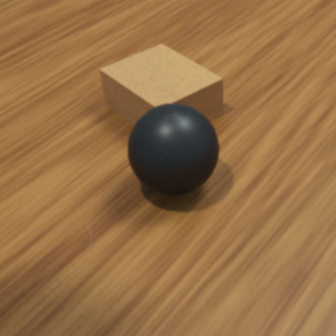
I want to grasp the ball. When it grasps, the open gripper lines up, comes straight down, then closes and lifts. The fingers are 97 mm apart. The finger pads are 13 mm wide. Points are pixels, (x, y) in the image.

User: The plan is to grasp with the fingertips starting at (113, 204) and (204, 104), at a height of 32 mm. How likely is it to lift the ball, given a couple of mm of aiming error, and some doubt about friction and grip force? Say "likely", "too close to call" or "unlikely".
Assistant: too close to call
